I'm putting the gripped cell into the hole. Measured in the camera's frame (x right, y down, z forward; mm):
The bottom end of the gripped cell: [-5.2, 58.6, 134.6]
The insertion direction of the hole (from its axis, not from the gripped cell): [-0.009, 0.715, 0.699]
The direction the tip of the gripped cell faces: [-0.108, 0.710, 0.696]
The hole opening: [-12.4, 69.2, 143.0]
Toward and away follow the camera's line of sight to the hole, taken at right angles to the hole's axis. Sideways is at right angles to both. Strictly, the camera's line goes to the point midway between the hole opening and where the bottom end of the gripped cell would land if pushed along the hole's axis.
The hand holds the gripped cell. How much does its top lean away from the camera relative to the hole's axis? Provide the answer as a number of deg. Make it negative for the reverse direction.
-1

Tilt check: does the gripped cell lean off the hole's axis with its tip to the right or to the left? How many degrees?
6° left

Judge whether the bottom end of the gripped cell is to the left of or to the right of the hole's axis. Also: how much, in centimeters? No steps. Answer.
0.72 cm right
